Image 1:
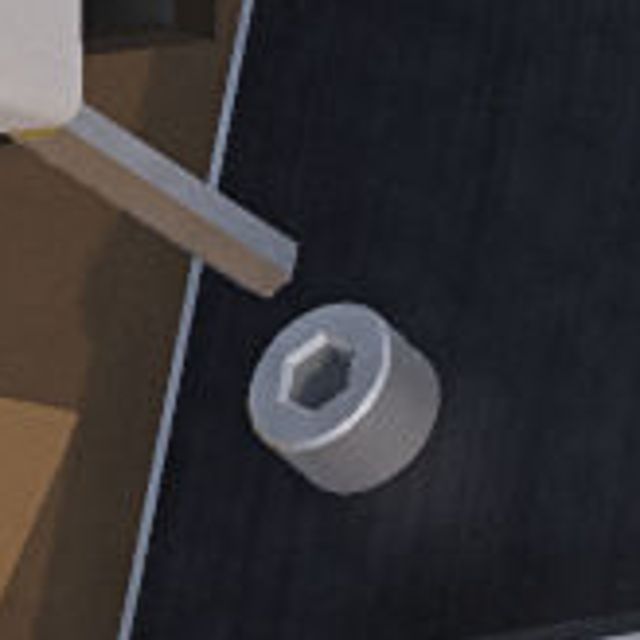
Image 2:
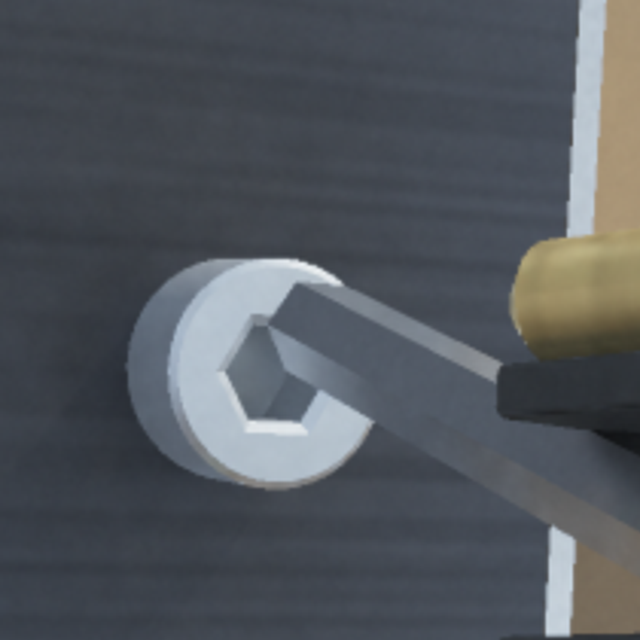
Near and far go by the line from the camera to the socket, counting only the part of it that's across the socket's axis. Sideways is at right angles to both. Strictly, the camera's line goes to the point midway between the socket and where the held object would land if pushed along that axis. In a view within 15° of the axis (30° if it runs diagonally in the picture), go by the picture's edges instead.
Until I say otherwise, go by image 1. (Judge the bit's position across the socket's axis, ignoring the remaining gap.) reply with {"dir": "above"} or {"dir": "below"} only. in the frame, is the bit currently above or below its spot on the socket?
{"dir": "above"}
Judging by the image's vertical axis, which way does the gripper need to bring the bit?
Down
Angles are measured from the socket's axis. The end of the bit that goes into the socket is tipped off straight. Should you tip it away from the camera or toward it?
away
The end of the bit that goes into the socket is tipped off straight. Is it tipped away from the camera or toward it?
toward
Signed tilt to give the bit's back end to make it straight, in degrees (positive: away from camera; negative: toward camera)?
-7°
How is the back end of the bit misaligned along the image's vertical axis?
Tilted down
